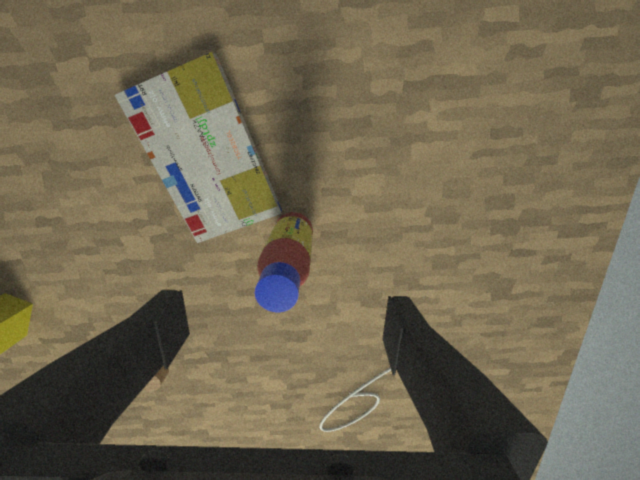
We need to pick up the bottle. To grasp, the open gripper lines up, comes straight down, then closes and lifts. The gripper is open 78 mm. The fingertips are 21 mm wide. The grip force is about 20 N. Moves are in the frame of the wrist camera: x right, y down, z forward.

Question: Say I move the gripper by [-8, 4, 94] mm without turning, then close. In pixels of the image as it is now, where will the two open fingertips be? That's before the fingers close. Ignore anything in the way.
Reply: [236, 284] and [343, 287]

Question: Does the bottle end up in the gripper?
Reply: Yes.

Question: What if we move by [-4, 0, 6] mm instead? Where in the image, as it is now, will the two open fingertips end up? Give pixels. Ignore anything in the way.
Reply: [184, 308] and [373, 314]

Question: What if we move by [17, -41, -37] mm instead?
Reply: [182, 192] and [483, 201]

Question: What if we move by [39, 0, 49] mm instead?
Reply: [296, 290] and [434, 294]

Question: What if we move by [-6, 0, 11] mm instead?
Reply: [184, 307] and [364, 312]
